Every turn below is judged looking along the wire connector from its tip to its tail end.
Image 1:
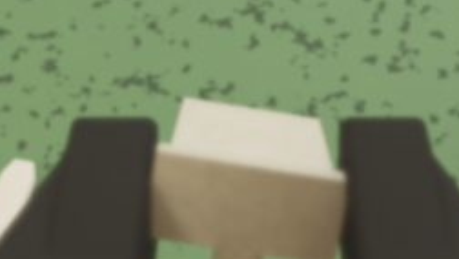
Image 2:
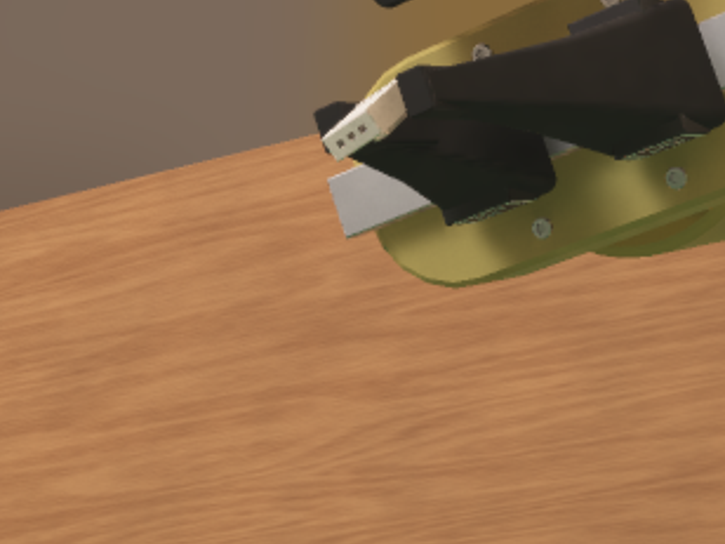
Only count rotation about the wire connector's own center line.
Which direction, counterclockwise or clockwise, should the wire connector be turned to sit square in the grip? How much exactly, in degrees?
9° clockwise
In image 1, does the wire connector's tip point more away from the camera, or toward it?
away
